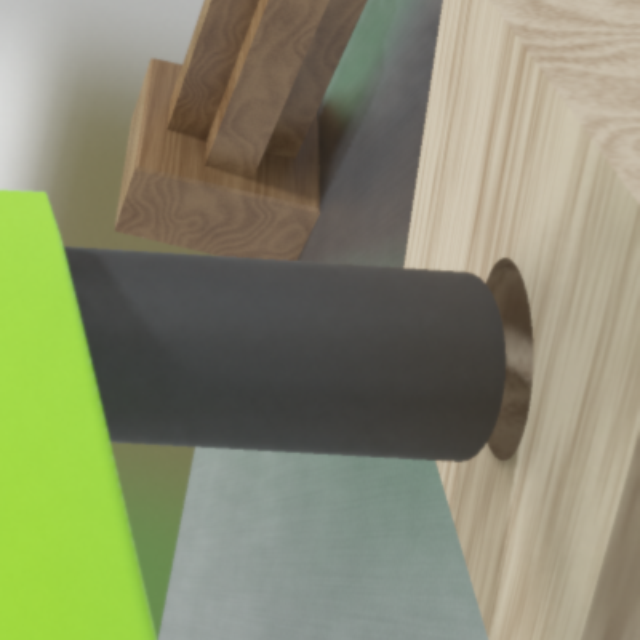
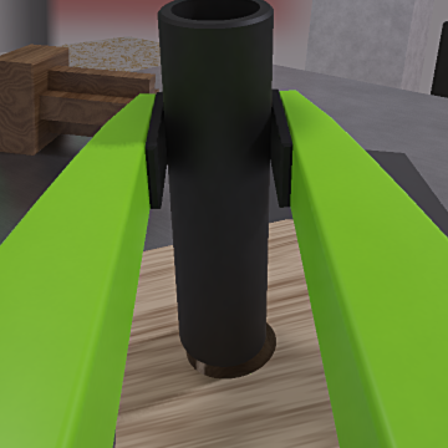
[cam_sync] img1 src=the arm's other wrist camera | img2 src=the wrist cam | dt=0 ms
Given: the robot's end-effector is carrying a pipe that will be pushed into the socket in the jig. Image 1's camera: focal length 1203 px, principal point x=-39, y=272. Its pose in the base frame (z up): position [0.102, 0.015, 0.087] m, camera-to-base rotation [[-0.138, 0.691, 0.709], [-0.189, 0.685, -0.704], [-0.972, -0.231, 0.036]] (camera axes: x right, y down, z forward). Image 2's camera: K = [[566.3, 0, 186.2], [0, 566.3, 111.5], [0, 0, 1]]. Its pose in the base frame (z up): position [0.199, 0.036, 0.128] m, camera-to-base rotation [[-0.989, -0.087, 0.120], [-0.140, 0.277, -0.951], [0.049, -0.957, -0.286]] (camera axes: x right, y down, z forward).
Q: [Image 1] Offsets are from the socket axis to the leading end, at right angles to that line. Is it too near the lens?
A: No
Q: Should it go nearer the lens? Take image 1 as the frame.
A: Yes
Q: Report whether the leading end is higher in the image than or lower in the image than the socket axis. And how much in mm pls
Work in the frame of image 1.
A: lower, 1.1 mm
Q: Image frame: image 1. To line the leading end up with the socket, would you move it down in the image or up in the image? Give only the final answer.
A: up
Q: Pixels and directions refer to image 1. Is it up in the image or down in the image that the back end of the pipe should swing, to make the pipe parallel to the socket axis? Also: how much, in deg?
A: down, 1°
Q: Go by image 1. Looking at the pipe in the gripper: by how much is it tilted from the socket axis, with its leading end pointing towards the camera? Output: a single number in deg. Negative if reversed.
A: -11
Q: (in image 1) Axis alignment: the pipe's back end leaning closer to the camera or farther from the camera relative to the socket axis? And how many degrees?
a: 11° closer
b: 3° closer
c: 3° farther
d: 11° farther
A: a
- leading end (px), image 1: x=459, y=366
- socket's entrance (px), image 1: x=501, y=358
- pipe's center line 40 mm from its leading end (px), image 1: x=124, y=346
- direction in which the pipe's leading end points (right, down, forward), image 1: [1.00, 0.06, 0.04]
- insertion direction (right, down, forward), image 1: [0.99, 0.03, -0.16]
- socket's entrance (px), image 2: x=230, y=343
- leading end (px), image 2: x=222, y=330
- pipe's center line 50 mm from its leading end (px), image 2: x=218, y=164
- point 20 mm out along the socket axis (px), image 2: x=217, y=279
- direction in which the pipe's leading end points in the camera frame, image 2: [0.04, 0.90, 0.44]
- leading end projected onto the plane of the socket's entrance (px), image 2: x=225, y=344
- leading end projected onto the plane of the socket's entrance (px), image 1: x=499, y=367
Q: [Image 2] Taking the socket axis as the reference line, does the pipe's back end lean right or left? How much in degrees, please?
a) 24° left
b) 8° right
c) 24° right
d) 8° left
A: b
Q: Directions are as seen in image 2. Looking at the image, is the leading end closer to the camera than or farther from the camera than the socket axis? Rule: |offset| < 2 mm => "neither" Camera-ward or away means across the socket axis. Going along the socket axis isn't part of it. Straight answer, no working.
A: neither
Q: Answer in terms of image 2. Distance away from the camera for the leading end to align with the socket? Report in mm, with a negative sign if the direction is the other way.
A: -0.2
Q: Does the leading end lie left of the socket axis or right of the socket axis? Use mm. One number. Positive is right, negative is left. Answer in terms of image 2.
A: -1.5
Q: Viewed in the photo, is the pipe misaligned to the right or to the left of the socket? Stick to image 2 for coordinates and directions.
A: Left
